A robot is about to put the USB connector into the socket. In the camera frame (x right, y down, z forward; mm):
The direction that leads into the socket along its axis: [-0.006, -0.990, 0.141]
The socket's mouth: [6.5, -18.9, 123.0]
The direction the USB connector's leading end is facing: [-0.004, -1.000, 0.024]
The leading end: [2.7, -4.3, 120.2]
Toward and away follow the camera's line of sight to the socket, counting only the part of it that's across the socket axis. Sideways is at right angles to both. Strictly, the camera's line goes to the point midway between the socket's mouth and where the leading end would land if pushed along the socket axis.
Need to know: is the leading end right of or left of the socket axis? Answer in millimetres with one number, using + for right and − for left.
-4

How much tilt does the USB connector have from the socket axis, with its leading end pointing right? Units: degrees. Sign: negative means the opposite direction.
0

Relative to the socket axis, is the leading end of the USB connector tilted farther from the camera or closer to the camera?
closer

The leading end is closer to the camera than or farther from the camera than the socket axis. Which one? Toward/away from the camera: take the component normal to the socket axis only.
closer
